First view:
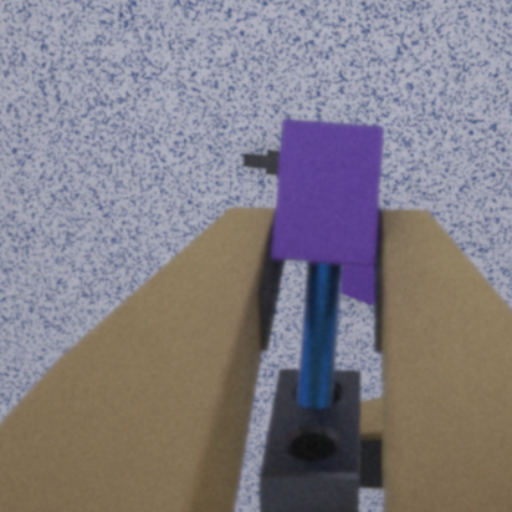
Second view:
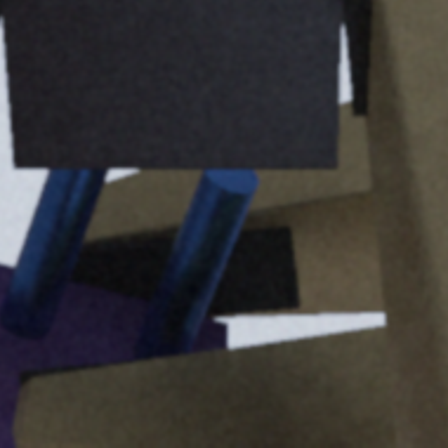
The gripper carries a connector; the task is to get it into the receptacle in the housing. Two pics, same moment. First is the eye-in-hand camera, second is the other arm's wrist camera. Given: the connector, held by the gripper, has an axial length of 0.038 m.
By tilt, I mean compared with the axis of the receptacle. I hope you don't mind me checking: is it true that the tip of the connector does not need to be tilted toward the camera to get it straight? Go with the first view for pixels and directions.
Yes
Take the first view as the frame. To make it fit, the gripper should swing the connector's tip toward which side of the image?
Right
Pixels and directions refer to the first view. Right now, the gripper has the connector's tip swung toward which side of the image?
Left
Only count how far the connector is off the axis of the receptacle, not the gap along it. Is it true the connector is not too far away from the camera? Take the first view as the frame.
No
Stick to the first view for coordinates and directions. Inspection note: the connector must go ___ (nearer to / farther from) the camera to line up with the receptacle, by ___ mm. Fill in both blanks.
Nearer to, 1.4 mm
